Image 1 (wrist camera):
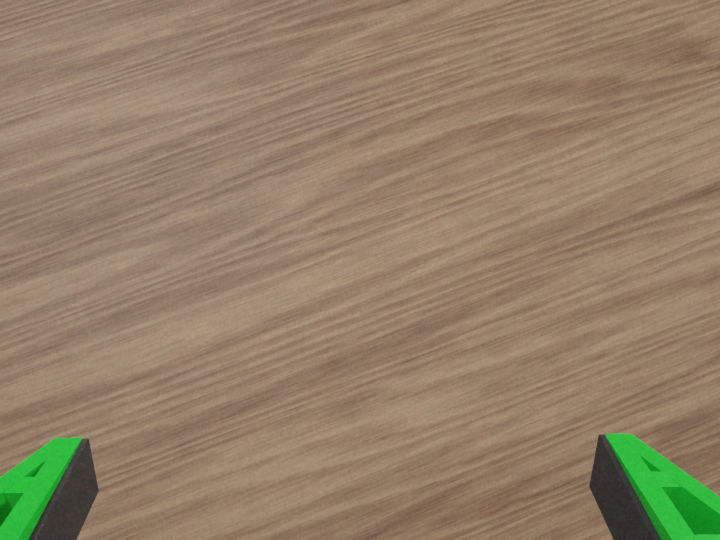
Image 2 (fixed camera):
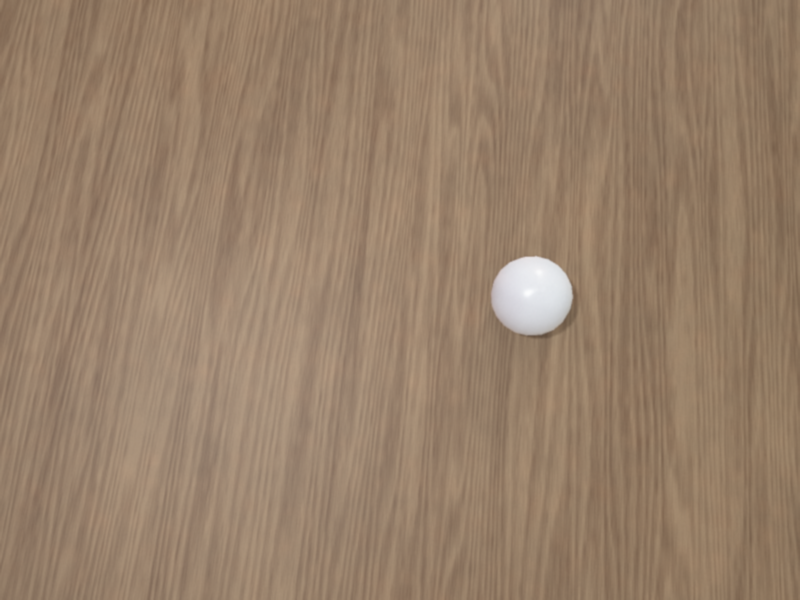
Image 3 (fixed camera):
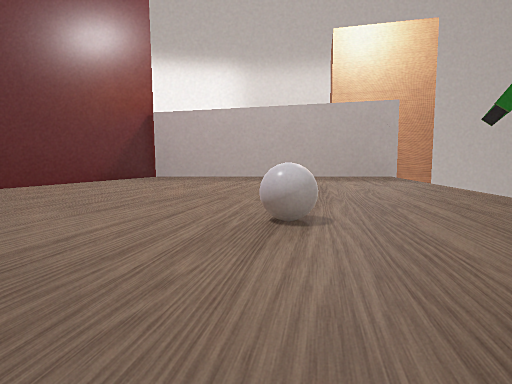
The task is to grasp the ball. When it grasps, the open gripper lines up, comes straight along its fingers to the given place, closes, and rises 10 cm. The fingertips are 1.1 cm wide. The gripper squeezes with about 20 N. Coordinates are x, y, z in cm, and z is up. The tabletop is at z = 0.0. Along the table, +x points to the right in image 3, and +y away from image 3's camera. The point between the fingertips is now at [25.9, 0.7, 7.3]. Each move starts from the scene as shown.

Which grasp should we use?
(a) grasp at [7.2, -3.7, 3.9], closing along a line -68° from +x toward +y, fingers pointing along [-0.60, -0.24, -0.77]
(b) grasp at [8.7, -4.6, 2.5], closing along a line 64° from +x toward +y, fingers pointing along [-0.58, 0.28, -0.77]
(b)
